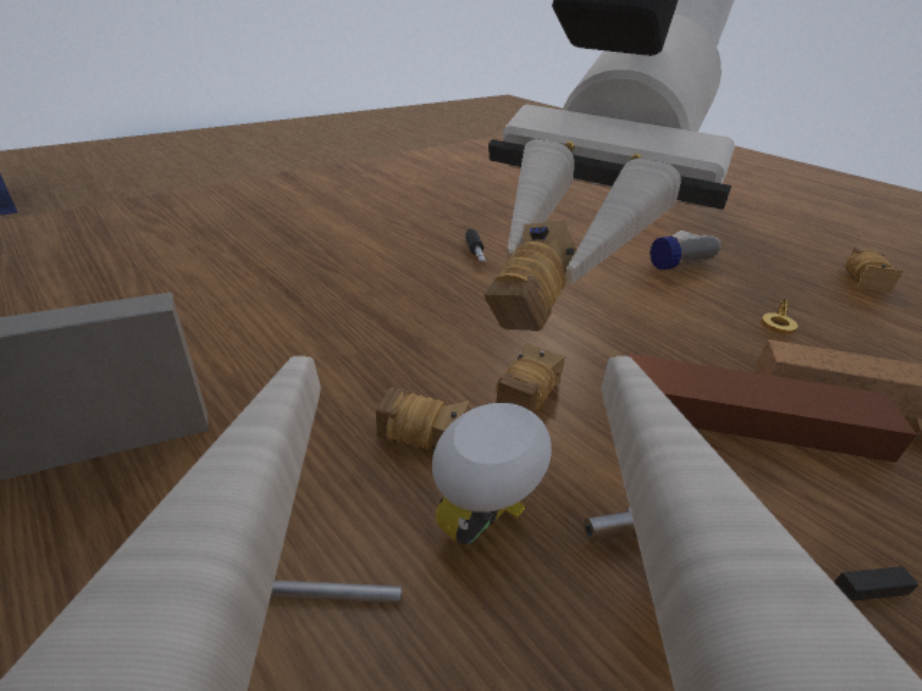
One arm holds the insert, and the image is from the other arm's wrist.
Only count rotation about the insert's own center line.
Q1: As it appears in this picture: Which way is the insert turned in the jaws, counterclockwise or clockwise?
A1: counterclockwise
